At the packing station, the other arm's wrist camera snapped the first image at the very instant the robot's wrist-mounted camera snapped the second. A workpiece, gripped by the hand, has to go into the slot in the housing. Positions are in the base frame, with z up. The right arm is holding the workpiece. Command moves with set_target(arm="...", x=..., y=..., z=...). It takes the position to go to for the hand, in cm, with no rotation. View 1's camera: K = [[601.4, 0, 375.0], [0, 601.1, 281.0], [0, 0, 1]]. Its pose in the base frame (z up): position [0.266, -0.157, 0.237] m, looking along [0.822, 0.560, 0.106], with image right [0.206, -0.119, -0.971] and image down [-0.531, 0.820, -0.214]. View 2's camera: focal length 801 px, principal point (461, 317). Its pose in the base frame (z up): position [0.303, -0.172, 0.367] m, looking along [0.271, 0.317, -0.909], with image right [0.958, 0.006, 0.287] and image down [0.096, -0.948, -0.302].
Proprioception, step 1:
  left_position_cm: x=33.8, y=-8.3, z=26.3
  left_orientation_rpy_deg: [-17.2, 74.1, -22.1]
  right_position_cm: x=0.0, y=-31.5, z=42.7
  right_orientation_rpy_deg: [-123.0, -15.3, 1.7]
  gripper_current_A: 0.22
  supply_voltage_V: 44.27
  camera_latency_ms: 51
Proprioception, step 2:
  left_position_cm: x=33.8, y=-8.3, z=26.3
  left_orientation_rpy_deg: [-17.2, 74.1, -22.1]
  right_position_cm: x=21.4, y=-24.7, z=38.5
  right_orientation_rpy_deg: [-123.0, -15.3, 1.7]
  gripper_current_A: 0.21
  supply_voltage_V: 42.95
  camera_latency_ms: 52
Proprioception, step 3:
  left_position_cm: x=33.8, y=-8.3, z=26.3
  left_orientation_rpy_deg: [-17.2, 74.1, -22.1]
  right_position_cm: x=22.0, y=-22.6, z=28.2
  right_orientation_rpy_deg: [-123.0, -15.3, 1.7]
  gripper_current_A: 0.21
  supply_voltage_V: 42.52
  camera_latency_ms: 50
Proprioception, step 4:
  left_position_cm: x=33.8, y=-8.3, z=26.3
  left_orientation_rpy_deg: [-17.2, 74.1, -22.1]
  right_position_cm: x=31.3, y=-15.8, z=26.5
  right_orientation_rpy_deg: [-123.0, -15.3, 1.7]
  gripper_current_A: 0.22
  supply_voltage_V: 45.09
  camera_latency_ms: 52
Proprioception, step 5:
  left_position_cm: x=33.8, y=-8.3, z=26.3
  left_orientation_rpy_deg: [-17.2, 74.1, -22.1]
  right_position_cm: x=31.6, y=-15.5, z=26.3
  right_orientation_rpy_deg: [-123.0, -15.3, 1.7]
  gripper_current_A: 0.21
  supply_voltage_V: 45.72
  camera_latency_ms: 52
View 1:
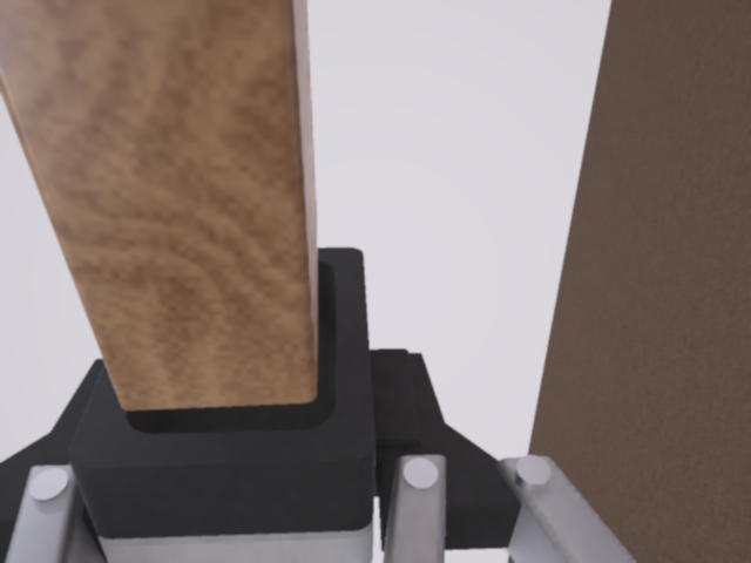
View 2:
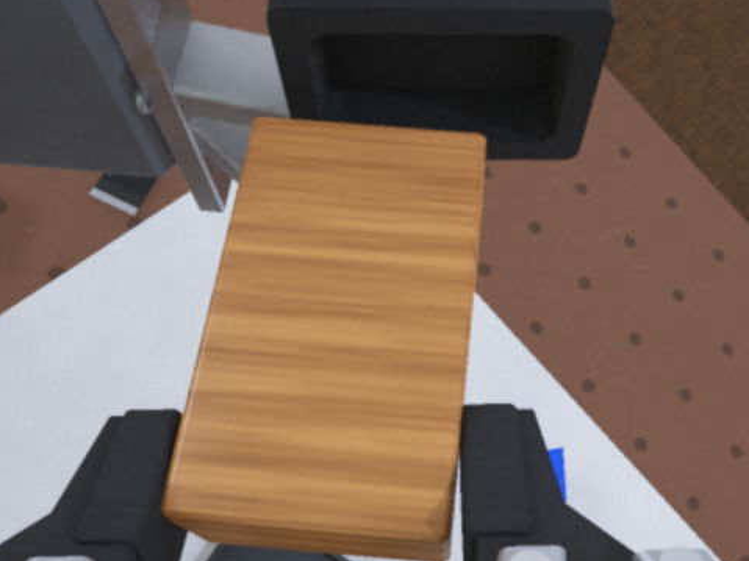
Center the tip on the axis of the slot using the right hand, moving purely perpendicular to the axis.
set_target(arm="right", x=32.5, y=-15.5, z=26.7)
